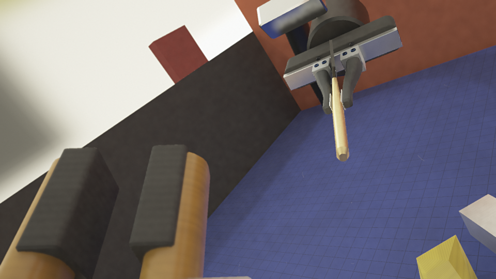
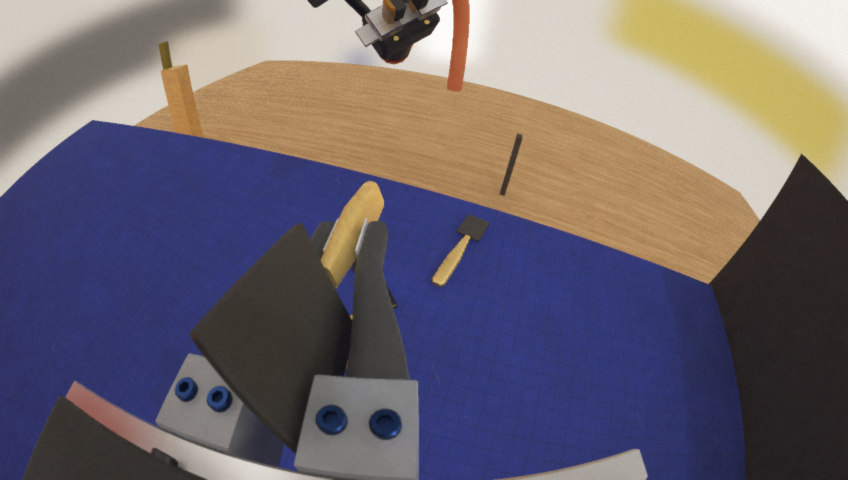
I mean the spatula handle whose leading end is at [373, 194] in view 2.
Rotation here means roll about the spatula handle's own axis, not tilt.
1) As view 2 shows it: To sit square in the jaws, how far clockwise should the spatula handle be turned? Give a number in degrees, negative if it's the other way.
+19
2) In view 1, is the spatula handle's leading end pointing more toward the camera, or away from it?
toward
